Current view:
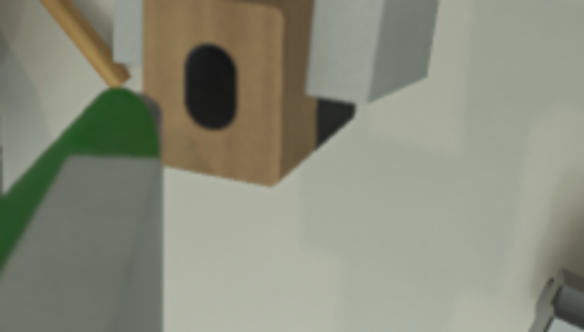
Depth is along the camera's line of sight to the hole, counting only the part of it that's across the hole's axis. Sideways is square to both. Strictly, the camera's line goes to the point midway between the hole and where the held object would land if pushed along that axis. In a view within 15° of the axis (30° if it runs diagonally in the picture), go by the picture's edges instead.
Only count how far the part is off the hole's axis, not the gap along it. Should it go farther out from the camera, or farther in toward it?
Farther in toward the camera, 3.7 mm.

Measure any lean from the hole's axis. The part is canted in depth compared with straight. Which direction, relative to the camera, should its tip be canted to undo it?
Toward the camera

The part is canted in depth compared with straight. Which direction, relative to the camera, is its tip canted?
Away from the camera

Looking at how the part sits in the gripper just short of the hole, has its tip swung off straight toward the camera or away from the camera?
Its tip has swung 19° away from the camera.
